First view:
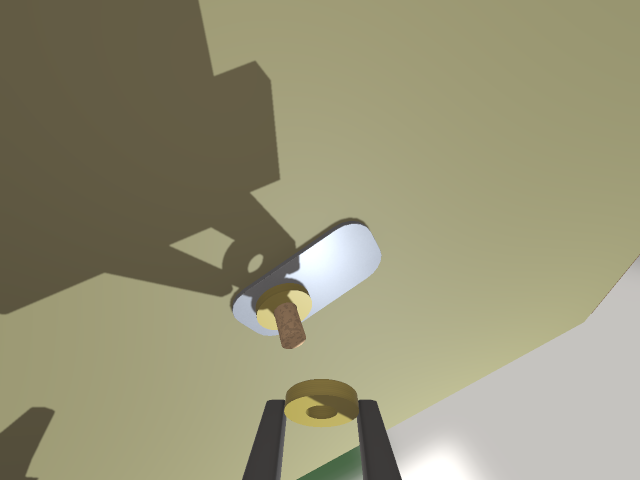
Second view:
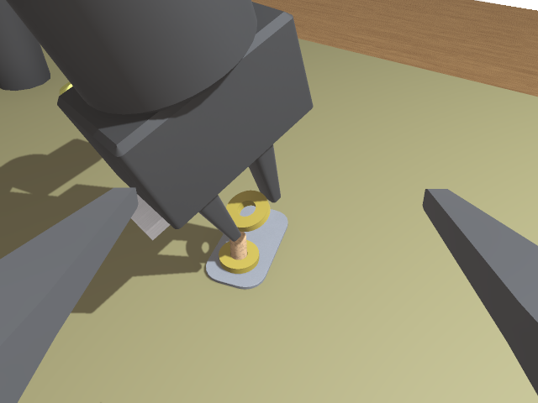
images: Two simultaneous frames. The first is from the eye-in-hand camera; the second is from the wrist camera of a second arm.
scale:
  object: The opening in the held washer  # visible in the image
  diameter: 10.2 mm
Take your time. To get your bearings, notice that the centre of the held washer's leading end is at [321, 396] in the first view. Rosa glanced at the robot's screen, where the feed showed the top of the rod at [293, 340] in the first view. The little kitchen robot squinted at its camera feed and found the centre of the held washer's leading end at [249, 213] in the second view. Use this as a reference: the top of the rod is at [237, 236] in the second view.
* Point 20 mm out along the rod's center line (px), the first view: [309, 396]
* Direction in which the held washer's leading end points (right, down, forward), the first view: [0.00, -0.55, 0.84]
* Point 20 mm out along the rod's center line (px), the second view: [236, 210]
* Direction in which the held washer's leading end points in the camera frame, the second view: [0.25, 0.58, 0.78]
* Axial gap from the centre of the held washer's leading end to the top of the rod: 18.9 mm
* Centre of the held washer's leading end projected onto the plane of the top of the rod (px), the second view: [250, 237]
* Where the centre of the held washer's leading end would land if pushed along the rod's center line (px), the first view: [305, 345]
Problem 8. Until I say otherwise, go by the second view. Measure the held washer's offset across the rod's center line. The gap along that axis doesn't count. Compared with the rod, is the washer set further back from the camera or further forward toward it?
Further forward
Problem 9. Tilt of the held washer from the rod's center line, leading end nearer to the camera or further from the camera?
Further
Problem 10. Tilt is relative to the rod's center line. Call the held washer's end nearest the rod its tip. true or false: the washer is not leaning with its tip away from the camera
false
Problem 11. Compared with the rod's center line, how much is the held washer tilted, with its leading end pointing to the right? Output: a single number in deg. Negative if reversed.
16
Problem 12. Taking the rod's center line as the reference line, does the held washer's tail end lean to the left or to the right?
Left
